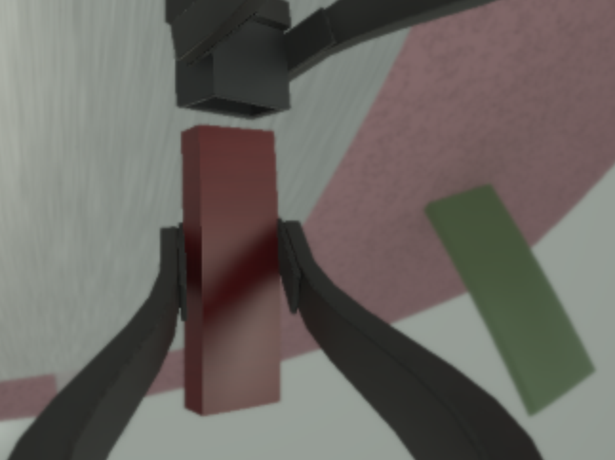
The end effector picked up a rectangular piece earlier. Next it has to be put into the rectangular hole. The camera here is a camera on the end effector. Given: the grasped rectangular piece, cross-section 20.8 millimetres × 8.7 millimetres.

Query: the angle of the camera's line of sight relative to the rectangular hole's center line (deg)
76 deg
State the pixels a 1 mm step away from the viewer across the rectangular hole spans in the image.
1.0
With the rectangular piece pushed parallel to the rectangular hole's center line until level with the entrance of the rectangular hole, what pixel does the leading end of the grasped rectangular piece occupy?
(227, 108)
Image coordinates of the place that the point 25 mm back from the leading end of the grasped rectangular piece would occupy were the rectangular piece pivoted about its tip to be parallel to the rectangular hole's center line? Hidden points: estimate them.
(231, 237)
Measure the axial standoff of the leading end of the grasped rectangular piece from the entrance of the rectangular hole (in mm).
5.7 mm
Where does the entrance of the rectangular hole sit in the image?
(235, 109)
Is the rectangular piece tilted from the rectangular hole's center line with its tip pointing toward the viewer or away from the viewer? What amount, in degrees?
0 deg
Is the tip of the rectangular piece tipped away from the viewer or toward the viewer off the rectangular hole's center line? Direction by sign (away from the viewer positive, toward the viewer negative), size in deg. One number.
0
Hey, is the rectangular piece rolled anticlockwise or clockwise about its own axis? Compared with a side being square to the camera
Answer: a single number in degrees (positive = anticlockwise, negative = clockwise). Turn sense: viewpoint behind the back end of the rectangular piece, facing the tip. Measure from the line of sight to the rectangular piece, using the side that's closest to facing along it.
-32
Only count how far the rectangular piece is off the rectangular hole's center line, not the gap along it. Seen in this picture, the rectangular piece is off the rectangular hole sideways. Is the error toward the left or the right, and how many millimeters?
Toward the left, 1.9 mm
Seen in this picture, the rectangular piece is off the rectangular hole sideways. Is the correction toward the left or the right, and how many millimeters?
Toward the right, 1.9 mm
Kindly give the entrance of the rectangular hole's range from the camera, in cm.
13.9 cm
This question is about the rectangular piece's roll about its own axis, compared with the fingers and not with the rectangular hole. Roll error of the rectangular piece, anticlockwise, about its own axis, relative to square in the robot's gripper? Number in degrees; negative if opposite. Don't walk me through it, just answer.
-27
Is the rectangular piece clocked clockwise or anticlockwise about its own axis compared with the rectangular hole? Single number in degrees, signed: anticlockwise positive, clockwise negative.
11
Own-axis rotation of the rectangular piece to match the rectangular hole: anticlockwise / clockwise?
clockwise
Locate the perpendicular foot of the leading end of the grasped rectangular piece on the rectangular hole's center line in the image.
(236, 132)
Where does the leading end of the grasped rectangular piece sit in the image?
(228, 131)
